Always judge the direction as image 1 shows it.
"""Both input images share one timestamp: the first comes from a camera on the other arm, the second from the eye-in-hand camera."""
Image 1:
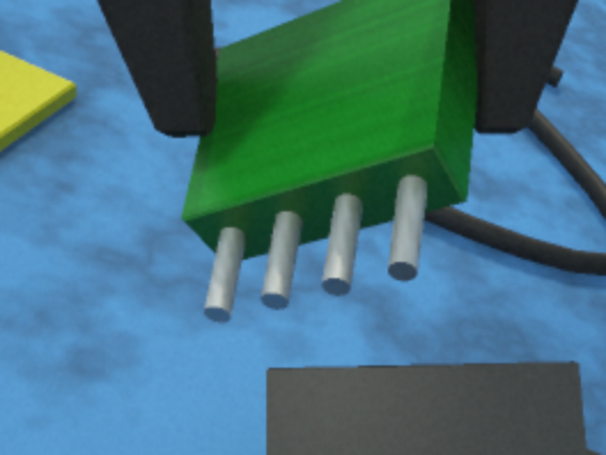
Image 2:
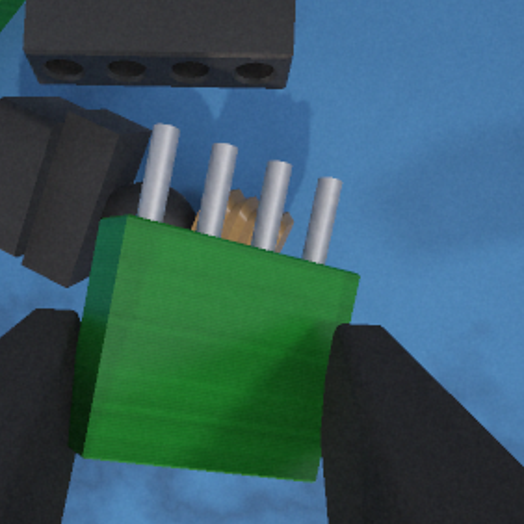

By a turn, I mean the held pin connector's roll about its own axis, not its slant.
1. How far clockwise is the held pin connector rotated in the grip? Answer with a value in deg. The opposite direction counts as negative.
-28

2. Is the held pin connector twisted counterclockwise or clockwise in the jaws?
counterclockwise
